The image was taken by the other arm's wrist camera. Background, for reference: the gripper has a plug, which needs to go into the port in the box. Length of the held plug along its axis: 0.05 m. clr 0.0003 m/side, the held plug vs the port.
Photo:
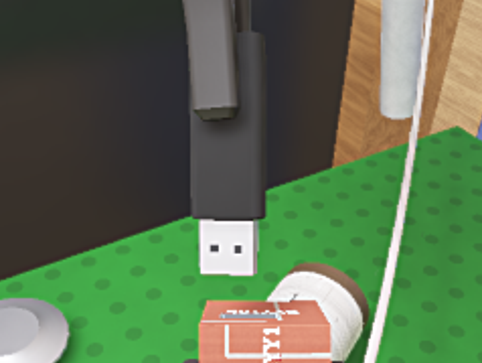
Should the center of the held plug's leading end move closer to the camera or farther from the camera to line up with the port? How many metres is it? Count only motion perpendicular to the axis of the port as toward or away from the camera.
Hard to tell from this view: probably between 0.0040 m farther and 0.0140 m farther. I'd look again from closer, or from another side.
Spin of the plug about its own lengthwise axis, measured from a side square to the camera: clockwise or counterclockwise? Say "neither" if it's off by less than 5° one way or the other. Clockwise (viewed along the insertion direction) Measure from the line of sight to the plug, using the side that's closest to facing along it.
Clockwise
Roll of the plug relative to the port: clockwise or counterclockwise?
Clockwise
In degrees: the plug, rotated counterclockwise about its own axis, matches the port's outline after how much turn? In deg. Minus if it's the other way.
14
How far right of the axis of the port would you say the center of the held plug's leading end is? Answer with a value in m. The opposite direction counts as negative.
-0.0046
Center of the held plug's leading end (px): [229, 273]
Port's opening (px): [249, 315]
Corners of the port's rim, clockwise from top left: [222, 313], [275, 313], [276, 318], [221, 318]
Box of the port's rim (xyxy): [221, 313, 276, 318]
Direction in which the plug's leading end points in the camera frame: [0.00, 0.99, 0.13]
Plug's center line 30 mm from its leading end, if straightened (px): [228, 134]
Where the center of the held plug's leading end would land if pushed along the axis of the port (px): [229, 322]
